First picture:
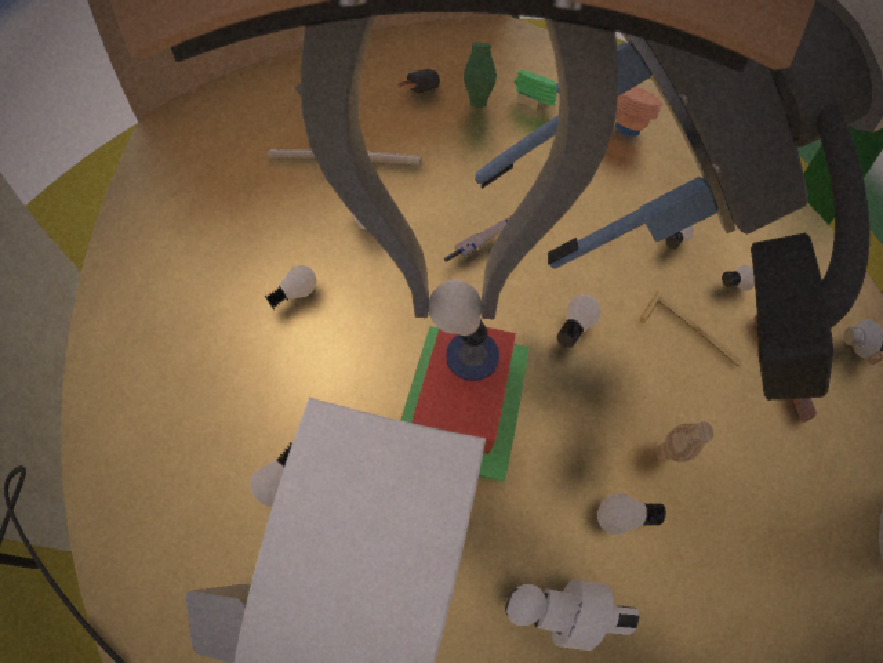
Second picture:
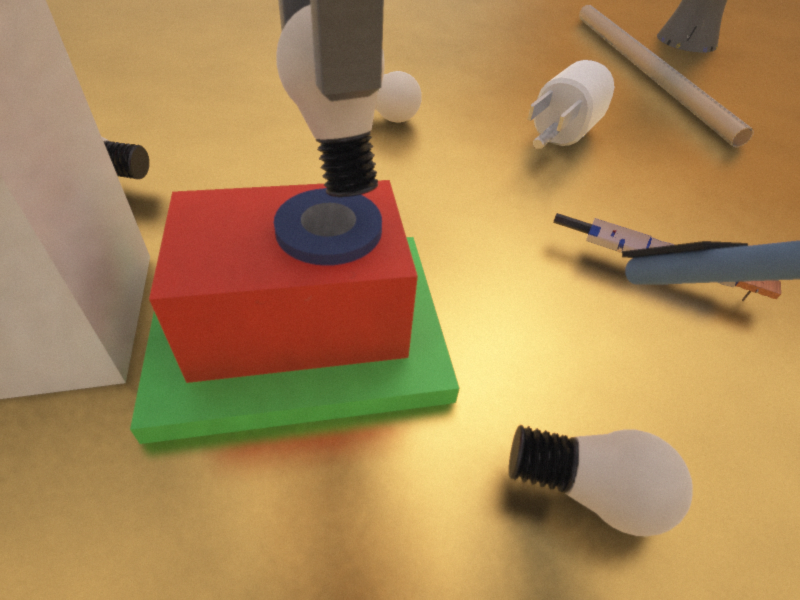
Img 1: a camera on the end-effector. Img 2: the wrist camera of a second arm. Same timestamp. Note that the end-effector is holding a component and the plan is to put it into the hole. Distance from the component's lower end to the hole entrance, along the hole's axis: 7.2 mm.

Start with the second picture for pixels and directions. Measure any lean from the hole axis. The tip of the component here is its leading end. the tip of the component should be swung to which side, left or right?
left
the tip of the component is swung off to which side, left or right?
right
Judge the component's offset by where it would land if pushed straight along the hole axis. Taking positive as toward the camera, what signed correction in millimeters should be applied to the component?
+1 mm
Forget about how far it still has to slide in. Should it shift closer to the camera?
Yes
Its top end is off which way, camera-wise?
Away from the camera.
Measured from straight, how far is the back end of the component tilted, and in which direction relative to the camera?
20.4°, away from the camera
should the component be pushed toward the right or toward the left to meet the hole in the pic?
toward the left
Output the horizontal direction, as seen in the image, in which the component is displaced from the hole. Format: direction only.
right
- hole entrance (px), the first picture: [472, 353]
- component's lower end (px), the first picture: [475, 335]
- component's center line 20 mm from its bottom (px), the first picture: [459, 313]
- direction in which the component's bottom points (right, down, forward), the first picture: [0.37, 0.45, 0.81]
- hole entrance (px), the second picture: [328, 219]
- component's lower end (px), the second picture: [352, 189]
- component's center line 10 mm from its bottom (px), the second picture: [344, 142]
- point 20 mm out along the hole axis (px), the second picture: [323, 137]
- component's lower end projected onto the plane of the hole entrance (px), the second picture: [352, 216]
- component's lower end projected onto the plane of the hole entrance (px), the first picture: [474, 343]
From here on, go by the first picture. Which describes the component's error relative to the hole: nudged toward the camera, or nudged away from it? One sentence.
It's nudged away from the camera.
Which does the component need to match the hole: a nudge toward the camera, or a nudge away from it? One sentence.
It needs a nudge toward the camera.
